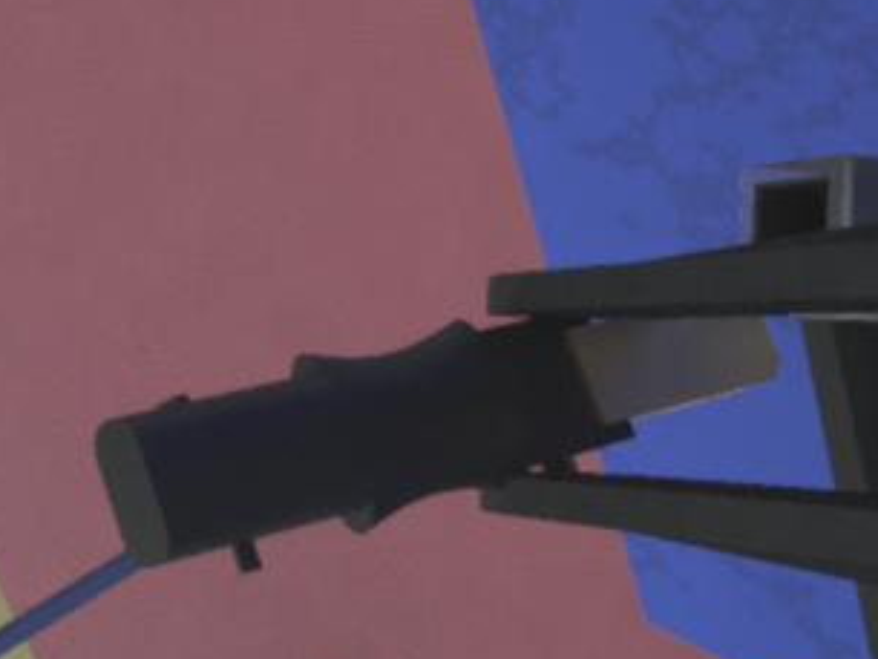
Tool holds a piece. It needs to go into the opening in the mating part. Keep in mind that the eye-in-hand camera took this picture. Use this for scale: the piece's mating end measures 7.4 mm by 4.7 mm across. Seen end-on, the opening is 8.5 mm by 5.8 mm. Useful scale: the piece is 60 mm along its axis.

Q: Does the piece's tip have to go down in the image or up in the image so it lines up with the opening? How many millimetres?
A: Up, 8.2 mm

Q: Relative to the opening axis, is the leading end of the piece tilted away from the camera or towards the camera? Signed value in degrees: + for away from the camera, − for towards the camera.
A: 7

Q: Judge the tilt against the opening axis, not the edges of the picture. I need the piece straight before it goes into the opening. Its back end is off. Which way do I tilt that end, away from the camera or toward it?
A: Away from the camera.

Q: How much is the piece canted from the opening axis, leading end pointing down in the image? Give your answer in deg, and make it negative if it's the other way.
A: -11

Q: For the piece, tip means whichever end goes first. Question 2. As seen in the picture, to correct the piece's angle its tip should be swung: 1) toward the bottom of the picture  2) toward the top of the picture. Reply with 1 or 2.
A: 1

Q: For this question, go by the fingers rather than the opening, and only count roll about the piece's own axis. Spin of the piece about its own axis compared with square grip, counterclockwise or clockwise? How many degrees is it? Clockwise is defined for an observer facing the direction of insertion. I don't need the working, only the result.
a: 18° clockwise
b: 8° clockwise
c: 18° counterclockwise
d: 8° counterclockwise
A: c

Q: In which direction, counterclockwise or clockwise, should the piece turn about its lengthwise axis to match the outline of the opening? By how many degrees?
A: Clockwise, 17°

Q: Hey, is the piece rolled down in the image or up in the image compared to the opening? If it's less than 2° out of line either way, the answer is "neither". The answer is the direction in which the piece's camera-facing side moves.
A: Up
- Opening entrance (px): [788, 236]
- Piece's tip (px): [753, 337]
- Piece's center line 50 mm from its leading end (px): [248, 463]
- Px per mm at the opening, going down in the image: 12.7
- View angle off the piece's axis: 36°
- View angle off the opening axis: 40°
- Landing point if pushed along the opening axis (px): [782, 339]
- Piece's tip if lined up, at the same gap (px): [759, 234]
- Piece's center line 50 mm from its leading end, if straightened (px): [197, 315]
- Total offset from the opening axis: 8.2 mm
